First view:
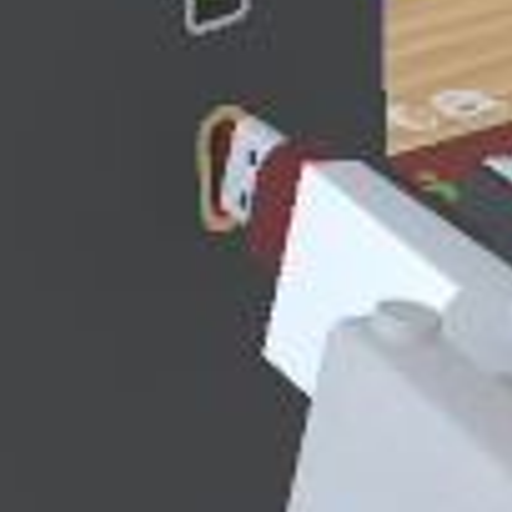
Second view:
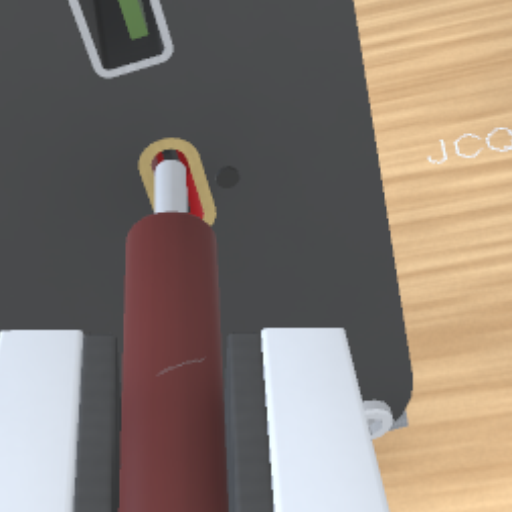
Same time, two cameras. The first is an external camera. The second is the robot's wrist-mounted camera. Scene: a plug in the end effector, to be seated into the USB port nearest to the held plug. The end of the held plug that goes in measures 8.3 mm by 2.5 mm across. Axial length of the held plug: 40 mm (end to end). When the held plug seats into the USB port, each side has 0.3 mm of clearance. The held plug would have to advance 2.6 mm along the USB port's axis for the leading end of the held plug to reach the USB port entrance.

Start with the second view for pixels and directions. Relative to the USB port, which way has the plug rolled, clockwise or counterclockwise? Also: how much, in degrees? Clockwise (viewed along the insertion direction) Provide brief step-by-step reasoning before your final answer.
Across its tip, its midline runs from (155, 196) to (186, 196)
Matched to the USB port, that would run from (156, 199) to (185, 193)
So it's rolled about 14° clockwise
=> clockwise, 14°
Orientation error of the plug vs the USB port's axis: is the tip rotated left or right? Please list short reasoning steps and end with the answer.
Tip at (171, 196)
20 mm back along its center line: (172, 386)
If it were straight, that would be at (203, 374)
The difference has a component of 33.1 px left
At about 14.01 px/mm, that's 33.1 / 14.01 = 2.4 mm
Its back end leans asin(2.4 / 20) = 7° that way, so its tip points right
=> right
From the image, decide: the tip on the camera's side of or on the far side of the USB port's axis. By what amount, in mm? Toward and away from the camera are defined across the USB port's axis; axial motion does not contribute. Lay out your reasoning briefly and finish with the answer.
The second view: tip at (171, 196), USB port at (178, 190)
The first view: tip at (238, 162), USB port at (224, 168)
Let g be the gap along the axis, d the offset away from the second view's camera, and s the offset to the right in the second view
s ≈ -0.7 mm
In the second view it looks 0.4 mm out along the axis: 0.63 g + 0.78 d = 0.4
In the first view it looks -0.9 mm across the axis (down is positive): 0.85 d - 0.52 s = -0.9
Solving: g = 2.5 mm, d = -1.5 mm
=> camera's side, 1.5 mm
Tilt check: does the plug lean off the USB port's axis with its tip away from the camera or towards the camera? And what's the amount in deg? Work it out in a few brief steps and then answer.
Tip at (171, 196)
20 mm back along its center line: (172, 386)
If it were straight, that would be at (203, 374)
The difference has a component of 7.7 px away from the camera
At about 9.33 px/mm, that's 7.7 / 9.33 = 0.8 mm
Its back end leans asin(0.8 / 20) = 2° that way, so its tip points towards the camera
=> towards, 2°
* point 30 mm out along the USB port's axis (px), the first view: (470, 295)
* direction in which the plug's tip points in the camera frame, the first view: [-0.57, -0.47, 0.67]
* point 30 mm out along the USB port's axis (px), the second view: (231, 467)
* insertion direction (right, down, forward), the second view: [-0.12, -0.74, 0.66]
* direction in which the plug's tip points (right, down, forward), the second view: [-0.01, -0.79, 0.62]
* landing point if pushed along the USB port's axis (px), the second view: (167, 177)
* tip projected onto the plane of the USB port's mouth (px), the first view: (218, 152)
